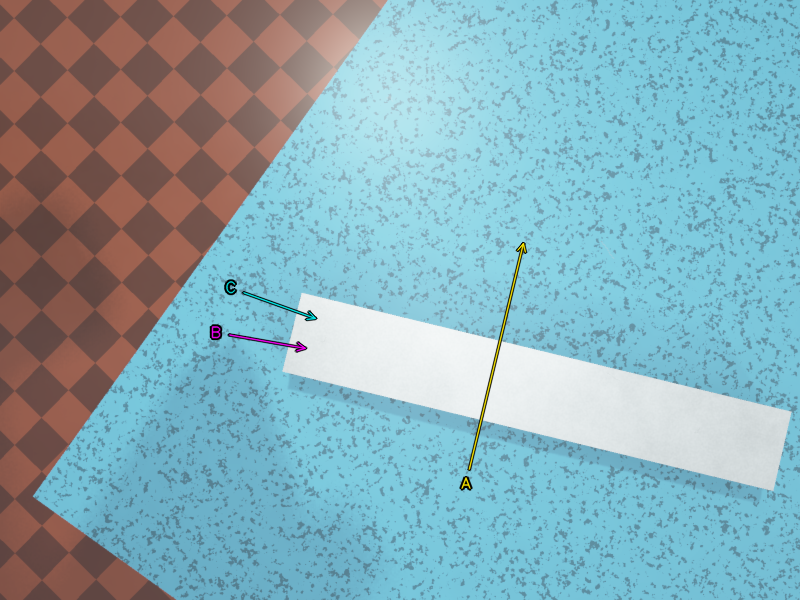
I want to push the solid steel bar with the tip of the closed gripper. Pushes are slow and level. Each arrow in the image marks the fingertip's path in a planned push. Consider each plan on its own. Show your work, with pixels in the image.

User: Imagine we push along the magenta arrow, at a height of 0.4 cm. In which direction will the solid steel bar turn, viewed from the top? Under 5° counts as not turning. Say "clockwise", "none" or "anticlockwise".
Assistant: Center of mass: (532, 389)
Path: (229, 334) to (305, 348)
The line of the push goes through the center of mass.
That leaves almost no lever to turn it.
Answer: none

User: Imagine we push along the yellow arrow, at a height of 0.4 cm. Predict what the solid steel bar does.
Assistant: Center of mass: (532, 389)
Path: (469, 469) to (523, 243)
Looking along the push, its line passes 1.4 cm left of the center of mass.
Pushing on the left turns it clockwise.
Answer: It slides, and turns clockwise by about 45° (seen from above).
